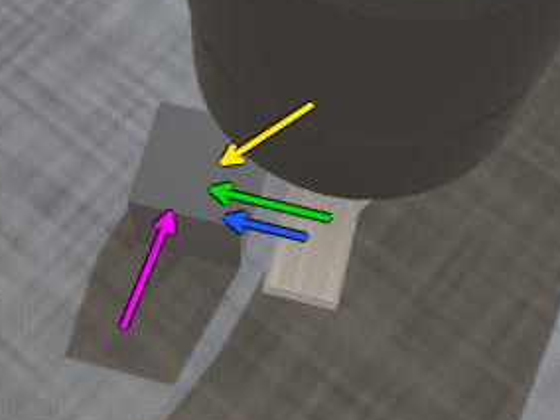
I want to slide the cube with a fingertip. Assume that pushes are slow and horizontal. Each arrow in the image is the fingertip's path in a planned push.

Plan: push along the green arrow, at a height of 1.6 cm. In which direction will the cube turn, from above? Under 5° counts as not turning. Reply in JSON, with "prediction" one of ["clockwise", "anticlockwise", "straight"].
{"prediction": "straight"}
